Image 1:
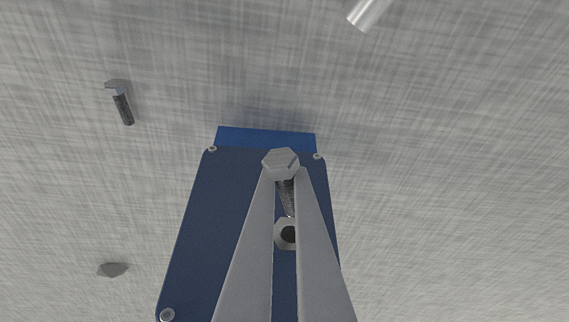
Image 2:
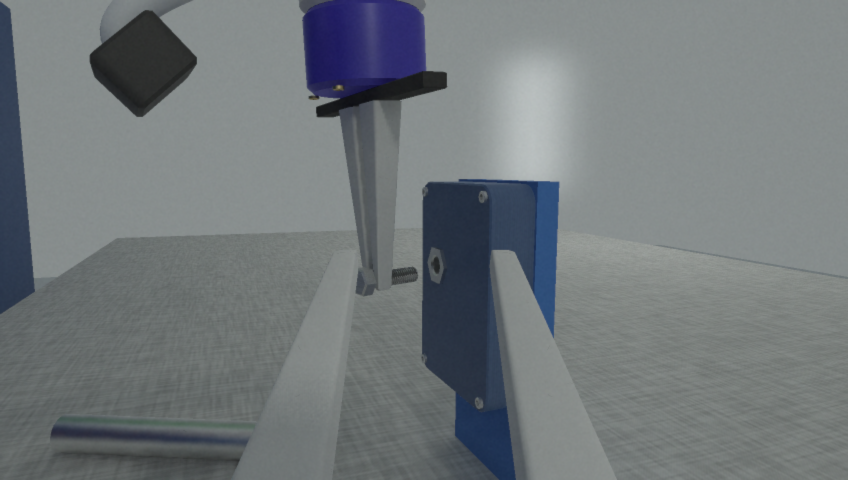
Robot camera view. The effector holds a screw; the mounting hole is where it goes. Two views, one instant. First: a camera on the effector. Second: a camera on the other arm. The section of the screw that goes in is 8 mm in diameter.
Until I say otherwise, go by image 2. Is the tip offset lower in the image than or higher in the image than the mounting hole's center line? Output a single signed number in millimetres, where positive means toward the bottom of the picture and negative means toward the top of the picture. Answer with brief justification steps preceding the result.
Tip at (413, 274), mounting hole at (435, 265)
Gap along the axis ≈ 12.1 mm
Pushed straight in, it lands at (435, 272)
Its miss has a component of 7.2 px toward the bottom of the picture
Scale that way ≈ 1.92 px/mm
Offset = 7.2 / 1.92 = 3.8 mm
Answer: 3.8

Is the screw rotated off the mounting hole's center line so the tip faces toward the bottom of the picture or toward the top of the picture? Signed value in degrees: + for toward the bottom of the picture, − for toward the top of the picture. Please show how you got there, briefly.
Tip at (413, 274)
30 mm back along its center line: (364, 281)
If it were straight, that would be at (357, 278)
The difference has a component of 3.4 px toward the bottom of the picture
At about 2.06 px/mm, that's 3.4 / 2.06 = 1.7 mm
Its rear end leans asin(1.7 / 30) = 3° that way, so its tip points toward the top of the picture
Answer: -3

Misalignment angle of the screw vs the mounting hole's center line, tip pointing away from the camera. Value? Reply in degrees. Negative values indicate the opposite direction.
16

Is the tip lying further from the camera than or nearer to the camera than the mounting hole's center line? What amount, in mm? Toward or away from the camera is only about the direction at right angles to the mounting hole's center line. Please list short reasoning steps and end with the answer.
Image 2: tip at (413, 274), mounting hole at (435, 265)
Image 1: tip at (293, 211), mounting hole at (290, 233)
Let g be the gap along the axis, d the offset away from image 2's camera, and s the offset downward in image 2
s ≈ 3.7 mm
In image 2 it looks 11.4 mm out along the axis: 0.91 g + 0.41 d = 11.4
In image 1 it looks -0.7 mm across the axis (right is positive): 0.93 d - 0.37 s = -0.7
Solving: g = 12.2 mm, d = 0.7 mm
Answer: 0.7 mm further
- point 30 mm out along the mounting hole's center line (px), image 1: (299, 192)
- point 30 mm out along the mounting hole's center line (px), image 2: (380, 269)
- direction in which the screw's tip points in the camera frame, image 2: [0.77, -0.08, 0.63]
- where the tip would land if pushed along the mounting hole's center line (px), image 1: (290, 226)
